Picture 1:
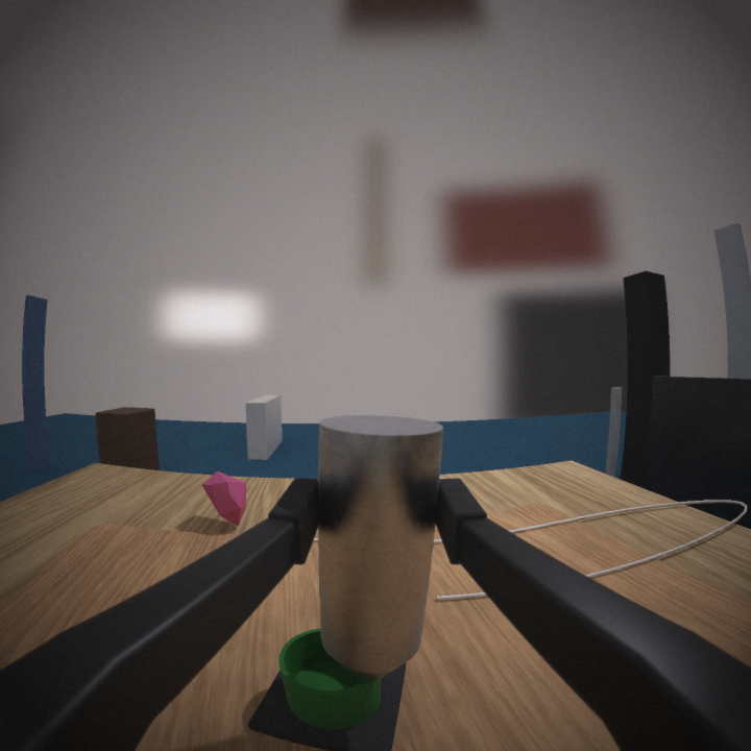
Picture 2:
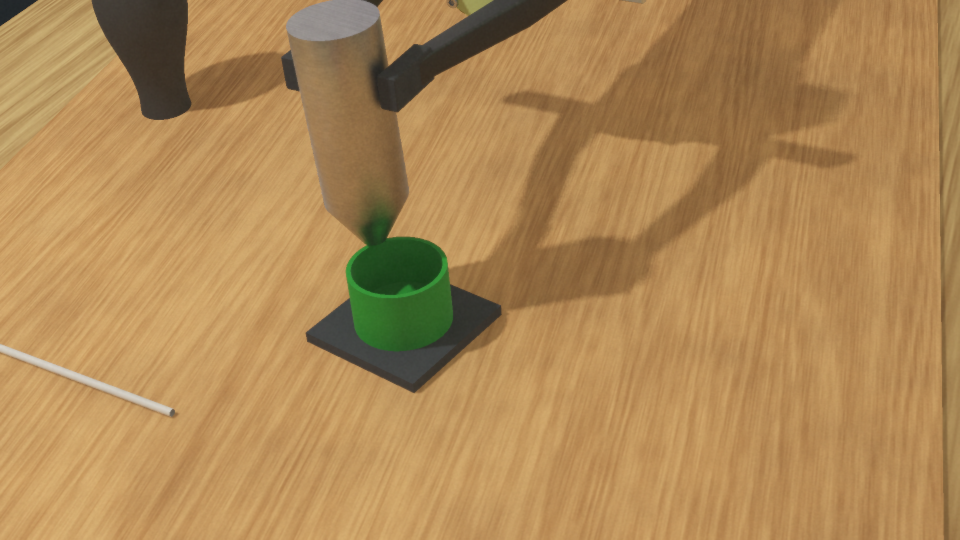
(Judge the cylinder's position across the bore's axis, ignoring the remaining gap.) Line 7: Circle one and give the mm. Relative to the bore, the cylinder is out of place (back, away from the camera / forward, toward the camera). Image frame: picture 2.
Back, away from the camera, 15.3 mm

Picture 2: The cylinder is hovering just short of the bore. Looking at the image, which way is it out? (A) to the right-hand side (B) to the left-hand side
B

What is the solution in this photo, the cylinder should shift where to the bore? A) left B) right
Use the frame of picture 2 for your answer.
B

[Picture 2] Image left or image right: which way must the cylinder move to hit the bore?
Image right

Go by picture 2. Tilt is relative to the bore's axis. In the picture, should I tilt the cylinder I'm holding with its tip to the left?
Yes

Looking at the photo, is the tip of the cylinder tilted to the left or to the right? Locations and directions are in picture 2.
To the right.

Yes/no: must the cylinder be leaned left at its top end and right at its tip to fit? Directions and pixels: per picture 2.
no
